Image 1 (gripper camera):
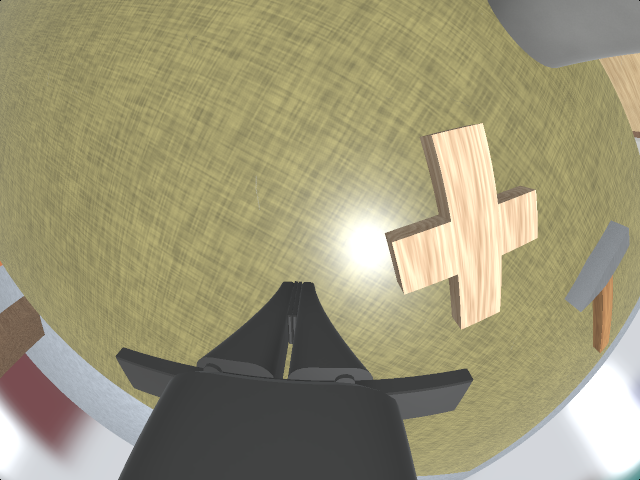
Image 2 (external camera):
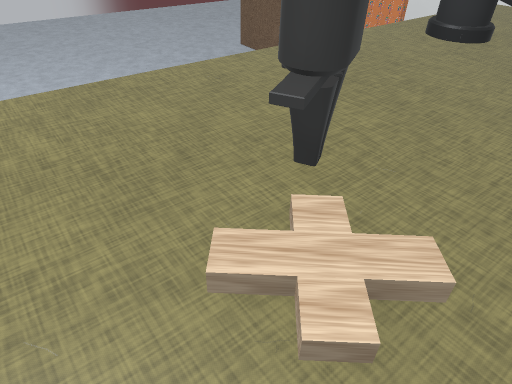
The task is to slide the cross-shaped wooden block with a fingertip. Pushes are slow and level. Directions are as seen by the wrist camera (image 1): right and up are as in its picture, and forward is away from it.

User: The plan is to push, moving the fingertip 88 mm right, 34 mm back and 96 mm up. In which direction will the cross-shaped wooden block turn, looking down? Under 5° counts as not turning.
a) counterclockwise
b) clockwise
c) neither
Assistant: b

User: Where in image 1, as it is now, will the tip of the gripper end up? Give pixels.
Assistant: (483, 94)

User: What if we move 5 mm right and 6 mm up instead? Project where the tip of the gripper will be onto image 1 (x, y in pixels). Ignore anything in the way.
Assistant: (309, 283)

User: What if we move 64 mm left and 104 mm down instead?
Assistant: (209, 434)

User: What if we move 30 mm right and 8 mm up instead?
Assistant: (358, 278)
